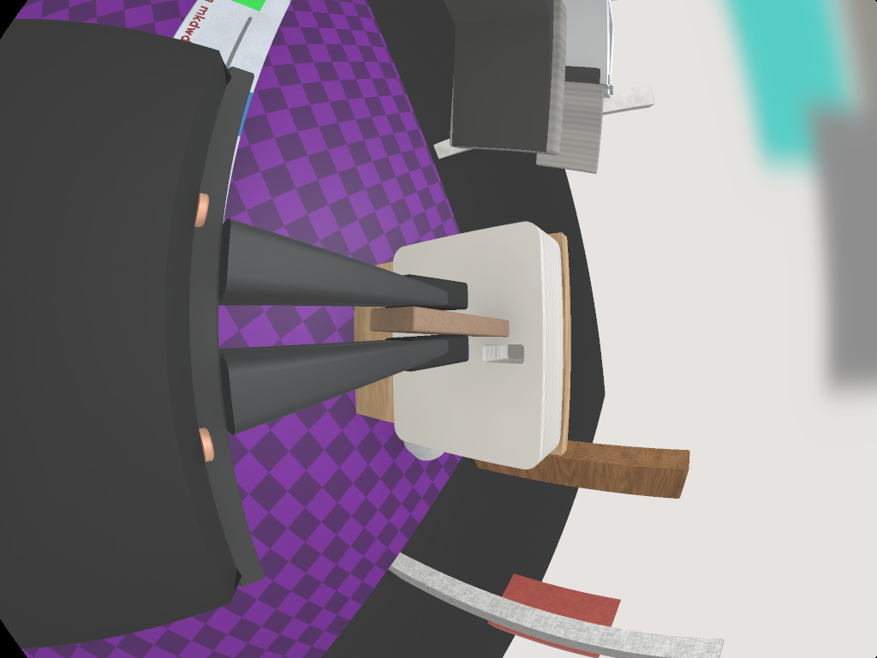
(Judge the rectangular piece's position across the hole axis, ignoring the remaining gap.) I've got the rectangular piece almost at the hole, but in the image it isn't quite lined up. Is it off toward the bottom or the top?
top
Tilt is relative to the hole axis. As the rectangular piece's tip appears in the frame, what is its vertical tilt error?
Tip tilted down
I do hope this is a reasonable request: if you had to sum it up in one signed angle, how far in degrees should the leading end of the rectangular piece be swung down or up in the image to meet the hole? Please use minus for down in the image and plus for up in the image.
+2°
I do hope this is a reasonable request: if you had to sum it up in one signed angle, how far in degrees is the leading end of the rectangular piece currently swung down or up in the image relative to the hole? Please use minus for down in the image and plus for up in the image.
-2°
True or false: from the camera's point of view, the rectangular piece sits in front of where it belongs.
False
